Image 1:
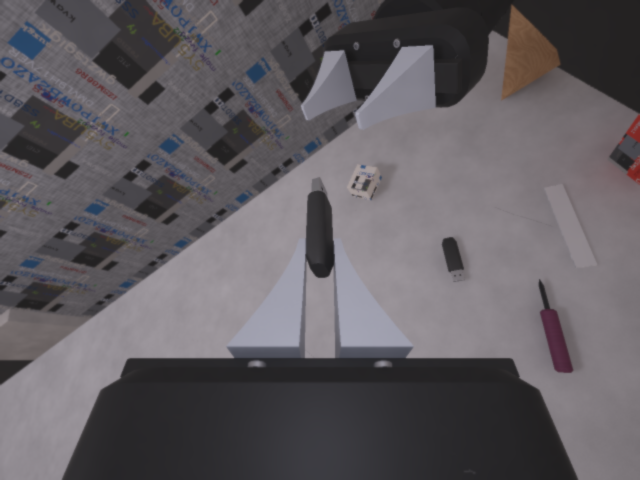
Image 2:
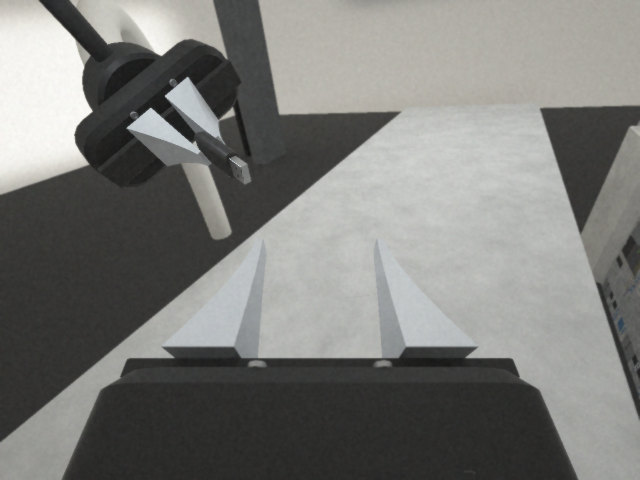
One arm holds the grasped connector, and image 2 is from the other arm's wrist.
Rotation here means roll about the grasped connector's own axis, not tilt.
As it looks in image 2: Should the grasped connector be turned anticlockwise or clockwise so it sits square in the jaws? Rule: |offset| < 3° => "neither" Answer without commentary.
Anticlockwise
